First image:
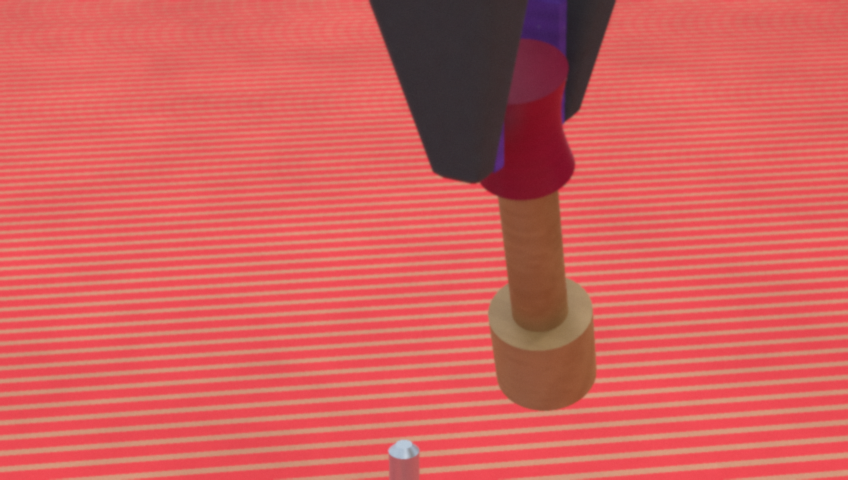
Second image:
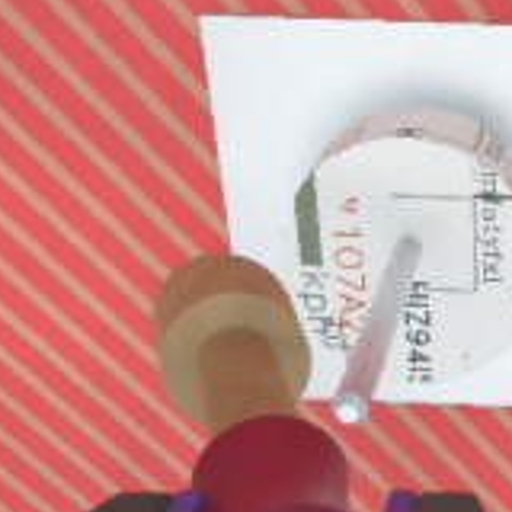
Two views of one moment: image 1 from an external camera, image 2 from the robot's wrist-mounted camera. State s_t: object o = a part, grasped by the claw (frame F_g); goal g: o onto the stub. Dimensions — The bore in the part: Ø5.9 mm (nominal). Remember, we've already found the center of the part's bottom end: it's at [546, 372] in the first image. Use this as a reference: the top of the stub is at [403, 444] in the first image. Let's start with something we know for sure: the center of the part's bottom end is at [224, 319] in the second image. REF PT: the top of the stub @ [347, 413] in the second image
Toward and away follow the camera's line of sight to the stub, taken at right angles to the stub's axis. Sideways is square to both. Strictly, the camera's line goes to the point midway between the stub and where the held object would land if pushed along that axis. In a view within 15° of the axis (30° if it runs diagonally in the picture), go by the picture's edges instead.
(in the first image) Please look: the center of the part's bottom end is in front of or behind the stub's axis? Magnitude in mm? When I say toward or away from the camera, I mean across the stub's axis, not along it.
2 mm in front

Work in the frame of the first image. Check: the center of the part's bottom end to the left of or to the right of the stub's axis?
Right

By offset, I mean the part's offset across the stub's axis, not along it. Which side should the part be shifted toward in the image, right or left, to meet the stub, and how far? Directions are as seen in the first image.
Left, 24 mm

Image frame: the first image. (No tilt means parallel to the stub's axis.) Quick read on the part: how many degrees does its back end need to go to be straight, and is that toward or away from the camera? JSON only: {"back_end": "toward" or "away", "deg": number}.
{"back_end": "away", "deg": 21}

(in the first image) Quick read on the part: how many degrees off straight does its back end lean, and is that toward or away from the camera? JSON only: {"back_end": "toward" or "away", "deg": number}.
{"back_end": "toward", "deg": 21}
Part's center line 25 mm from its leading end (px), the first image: [535, 269]
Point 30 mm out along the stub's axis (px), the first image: [401, 290]
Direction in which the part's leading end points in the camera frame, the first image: [0.12, 0.72, 0.68]
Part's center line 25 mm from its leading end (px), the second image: [246, 396]
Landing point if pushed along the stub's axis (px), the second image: [254, 268]
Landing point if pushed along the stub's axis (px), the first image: [543, 451]
